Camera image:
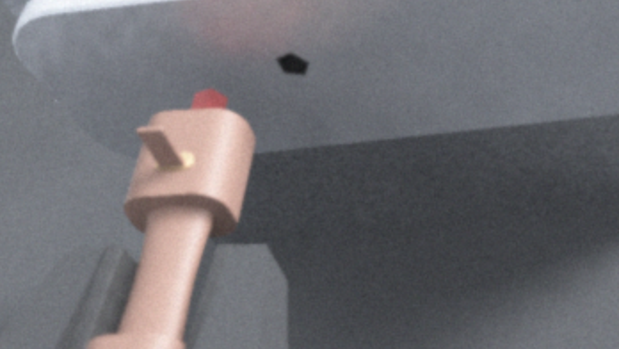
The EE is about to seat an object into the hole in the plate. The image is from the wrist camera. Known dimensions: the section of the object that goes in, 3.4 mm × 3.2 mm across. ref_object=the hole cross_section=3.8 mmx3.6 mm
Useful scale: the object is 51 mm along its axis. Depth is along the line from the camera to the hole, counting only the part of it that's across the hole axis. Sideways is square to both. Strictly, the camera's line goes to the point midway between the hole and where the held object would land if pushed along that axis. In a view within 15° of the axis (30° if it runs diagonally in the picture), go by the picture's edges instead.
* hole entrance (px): (293, 64)

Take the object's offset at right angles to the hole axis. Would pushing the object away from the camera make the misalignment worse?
Yes

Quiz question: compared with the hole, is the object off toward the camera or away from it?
Away from it
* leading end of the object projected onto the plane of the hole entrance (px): (221, 72)
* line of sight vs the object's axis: 48.4 degrees

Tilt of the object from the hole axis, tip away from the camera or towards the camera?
away

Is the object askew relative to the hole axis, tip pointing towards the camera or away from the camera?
away

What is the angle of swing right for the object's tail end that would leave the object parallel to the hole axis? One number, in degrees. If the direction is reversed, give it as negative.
-2.5

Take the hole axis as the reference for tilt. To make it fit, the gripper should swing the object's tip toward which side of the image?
Right
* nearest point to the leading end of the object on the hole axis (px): (285, 91)
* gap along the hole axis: 4 mm
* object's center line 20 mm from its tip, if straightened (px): (166, 237)
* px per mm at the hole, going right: 9.3
